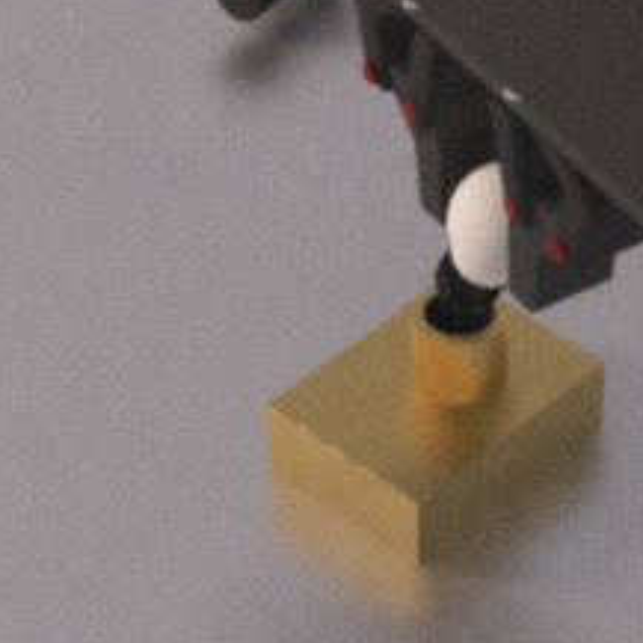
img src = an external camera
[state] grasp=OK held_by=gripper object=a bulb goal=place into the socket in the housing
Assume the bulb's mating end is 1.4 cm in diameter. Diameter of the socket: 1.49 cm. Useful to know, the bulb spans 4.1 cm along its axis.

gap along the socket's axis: 8.5 mm

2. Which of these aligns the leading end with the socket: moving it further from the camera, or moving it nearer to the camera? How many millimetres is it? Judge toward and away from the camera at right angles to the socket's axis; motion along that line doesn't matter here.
further, 1.0 mm

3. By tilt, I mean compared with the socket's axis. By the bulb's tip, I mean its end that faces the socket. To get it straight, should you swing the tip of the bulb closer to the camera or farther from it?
closer
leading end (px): (465, 283)
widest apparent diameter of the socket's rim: 73 px
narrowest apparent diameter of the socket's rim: 48 px
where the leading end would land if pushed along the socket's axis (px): (465, 315)
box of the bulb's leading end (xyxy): [433, 253, 497, 314]
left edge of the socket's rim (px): (422, 312)
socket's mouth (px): (459, 312)
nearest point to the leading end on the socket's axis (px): (459, 280)

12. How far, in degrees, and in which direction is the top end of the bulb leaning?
16.7° to the right

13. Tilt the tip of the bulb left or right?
Right
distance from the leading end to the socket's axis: 1.7 mm
